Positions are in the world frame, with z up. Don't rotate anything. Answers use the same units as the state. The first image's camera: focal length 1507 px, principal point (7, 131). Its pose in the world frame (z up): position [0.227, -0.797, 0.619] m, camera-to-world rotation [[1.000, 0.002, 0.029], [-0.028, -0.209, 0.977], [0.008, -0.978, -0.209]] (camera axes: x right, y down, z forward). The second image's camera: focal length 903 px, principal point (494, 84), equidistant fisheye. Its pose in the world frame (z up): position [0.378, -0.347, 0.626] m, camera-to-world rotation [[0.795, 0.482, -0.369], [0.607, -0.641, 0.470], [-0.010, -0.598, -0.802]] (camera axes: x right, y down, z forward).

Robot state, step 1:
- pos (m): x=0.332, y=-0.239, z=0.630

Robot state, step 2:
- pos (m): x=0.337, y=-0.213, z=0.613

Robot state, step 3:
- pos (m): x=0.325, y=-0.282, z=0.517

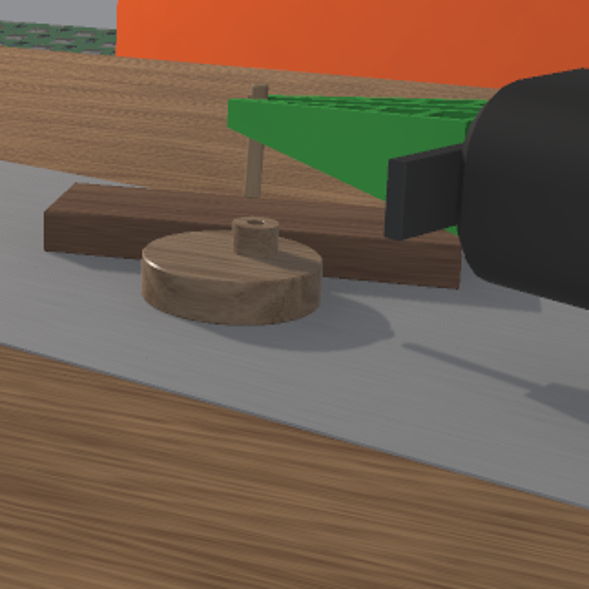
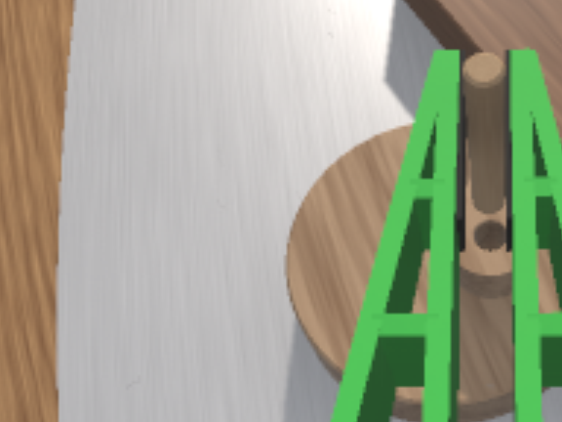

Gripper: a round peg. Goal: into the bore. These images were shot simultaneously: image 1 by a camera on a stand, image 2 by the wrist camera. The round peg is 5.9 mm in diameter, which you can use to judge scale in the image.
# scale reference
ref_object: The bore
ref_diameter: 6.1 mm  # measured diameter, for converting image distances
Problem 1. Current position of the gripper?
x=0.325, y=-0.282, z=0.517

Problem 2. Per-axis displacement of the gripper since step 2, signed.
x=-0.012, y=-0.069, z=-0.096
